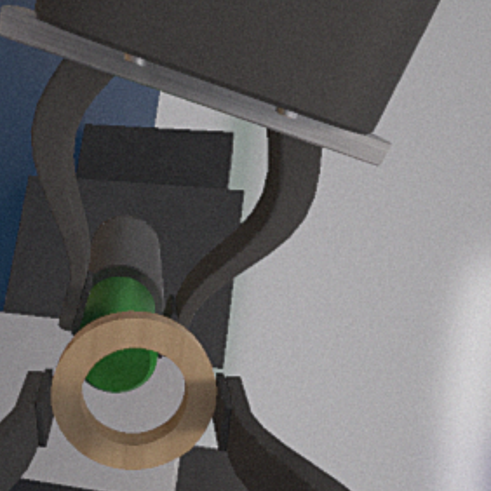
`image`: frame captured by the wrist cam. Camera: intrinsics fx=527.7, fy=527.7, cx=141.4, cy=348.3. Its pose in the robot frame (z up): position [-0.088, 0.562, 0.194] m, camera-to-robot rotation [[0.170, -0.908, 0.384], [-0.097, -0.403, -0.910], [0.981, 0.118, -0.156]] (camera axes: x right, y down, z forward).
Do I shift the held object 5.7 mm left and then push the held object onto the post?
No. Tilt the held object's back end 2° left and 10° away from the camera, pivoting on its leading end. Then make that move, and push it straight on.
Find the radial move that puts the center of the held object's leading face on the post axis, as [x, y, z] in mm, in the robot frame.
[-0.2, 1.5, -5.6]
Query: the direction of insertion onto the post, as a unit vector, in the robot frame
[0.77, -0.61, -0.19]
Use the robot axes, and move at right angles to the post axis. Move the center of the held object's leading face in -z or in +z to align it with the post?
-z
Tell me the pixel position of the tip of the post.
[114, 361]
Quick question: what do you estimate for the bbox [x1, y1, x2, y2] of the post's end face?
[79, 329, 150, 391]
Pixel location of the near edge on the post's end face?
[116, 329]
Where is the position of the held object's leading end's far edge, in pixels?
[129, 456]
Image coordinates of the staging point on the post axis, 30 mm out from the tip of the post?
[109, 423]
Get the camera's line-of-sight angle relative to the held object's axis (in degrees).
23
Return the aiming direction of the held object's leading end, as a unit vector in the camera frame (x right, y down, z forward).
[-0.05, -0.33, 0.94]
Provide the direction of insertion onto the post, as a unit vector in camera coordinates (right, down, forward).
[0.00, -0.48, 0.88]
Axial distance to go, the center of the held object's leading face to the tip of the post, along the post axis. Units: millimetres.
12.0 mm
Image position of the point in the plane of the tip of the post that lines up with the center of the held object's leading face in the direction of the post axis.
[134, 365]
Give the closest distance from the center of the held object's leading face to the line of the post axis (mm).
5.8
